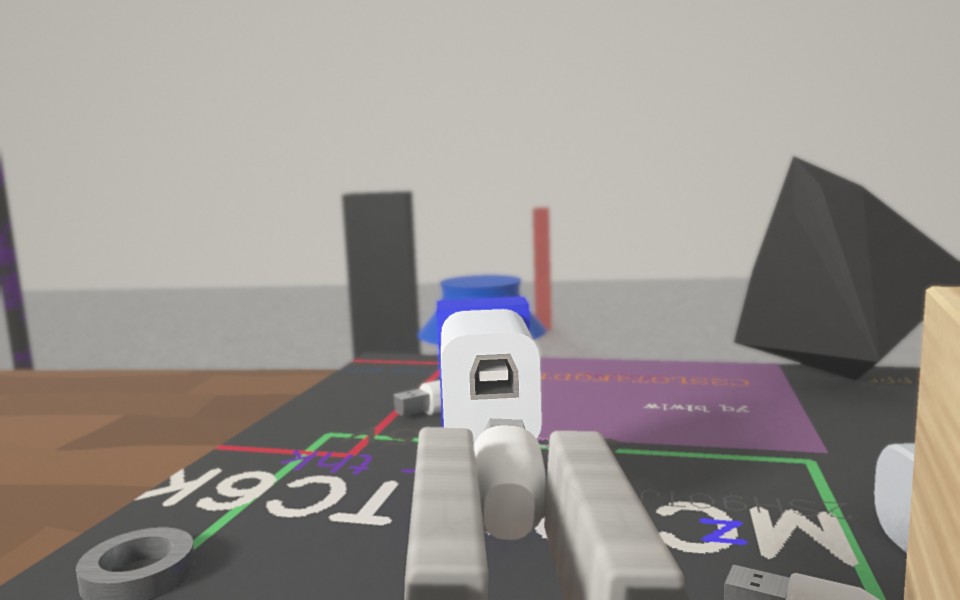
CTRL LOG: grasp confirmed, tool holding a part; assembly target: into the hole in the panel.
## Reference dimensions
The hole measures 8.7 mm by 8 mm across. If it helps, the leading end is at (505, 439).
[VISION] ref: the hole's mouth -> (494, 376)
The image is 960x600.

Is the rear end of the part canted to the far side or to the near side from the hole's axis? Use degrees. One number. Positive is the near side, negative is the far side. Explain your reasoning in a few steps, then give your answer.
Leading end at (505, 439)
30 mm back along its center line: (508, 509)
If it were straight, that would be at (523, 521)
The difference has a component of 14.4 px to the near side
At about 7.03 px/mm, that's 14.4 / 7.03 = 2.0 mm
Its rear end leans asin(2.0 / 30) = 4° that way, so its leading end points to the far side
Final answer: 4
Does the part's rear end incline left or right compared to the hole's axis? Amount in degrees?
Left, 3°
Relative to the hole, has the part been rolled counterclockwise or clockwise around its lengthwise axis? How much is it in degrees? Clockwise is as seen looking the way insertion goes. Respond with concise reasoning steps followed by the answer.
Across its leading end, its midline runs from (481, 437) to (528, 440)
Matched to the hole, that would run from (481, 439) to (528, 438)
So it's rolled about 5° clockwise
Final answer: Clockwise, 5°
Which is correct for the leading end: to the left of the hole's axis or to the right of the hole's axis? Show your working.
Leading end at (505, 439), hole at (494, 376)
Gap along the axis ≈ 38.0 mm
Pushed straight in, it lands at (491, 377)
Its miss has a component of 2.9 px left
Scale that way ≈ 4.45 px/mm
Offset = 2.9 / 4.45 = 0.7 mm
Final answer: Left
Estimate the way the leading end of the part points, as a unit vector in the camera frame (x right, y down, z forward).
[0.02, -0.12, 0.99]
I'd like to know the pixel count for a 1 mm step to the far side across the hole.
4.3
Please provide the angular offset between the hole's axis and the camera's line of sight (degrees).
17°
